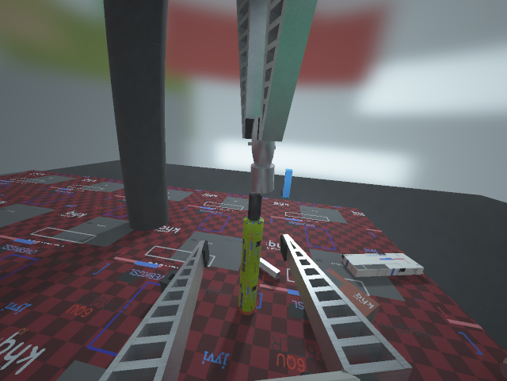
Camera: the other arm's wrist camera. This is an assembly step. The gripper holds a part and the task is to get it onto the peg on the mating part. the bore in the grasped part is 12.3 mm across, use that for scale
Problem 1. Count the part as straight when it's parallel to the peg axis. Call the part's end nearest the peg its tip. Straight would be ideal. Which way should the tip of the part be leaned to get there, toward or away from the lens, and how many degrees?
Toward the lens, 9°
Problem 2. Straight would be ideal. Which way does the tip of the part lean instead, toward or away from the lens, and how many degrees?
Away from the lens, 9°
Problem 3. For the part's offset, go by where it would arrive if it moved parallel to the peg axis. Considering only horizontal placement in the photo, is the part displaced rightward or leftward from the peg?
It's displaced rightward.
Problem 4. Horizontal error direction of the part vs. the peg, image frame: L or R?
R
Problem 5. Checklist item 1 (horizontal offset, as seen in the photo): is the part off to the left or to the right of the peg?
Right
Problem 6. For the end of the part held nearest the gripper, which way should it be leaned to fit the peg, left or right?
right
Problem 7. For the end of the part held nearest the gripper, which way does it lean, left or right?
left
